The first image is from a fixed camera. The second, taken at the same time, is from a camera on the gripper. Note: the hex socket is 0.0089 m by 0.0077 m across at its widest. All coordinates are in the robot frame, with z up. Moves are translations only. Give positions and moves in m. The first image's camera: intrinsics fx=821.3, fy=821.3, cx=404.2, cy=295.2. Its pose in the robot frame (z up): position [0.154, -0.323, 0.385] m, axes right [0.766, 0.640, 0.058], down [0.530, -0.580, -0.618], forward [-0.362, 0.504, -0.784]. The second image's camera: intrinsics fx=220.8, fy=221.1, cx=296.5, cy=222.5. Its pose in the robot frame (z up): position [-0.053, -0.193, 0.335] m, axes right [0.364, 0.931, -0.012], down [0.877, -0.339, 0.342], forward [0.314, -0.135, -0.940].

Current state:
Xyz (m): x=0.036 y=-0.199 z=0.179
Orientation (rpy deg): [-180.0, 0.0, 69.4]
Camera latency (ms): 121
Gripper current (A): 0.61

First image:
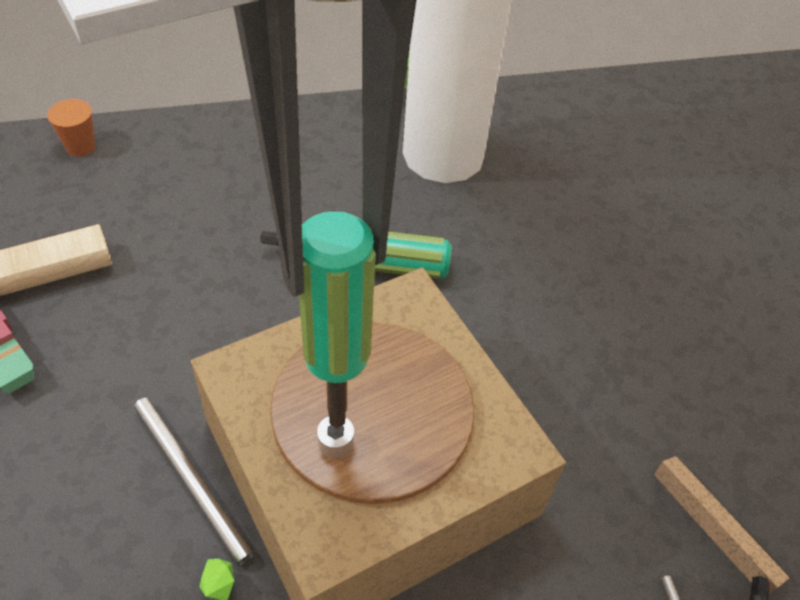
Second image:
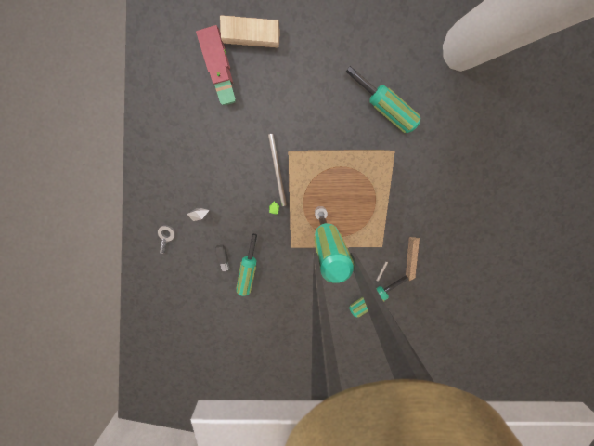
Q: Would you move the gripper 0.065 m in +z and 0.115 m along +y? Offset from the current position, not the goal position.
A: x=0.000 y=0.115 z=0.065
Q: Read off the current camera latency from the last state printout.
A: 121 ms
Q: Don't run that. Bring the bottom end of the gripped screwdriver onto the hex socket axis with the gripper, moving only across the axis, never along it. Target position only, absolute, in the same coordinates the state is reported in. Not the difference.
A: x=0.034 y=-0.198 z=0.179
